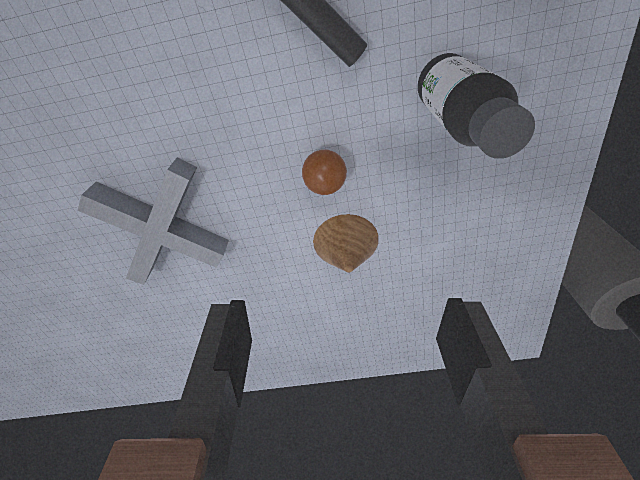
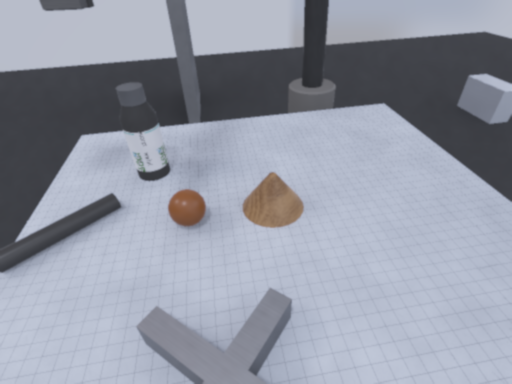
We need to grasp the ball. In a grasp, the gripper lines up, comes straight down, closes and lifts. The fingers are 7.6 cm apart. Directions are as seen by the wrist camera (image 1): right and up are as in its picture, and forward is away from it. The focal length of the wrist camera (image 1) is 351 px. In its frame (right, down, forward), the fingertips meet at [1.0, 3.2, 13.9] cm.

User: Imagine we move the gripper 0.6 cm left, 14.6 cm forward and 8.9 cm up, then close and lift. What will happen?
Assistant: It slips out of the fingers as they lift.
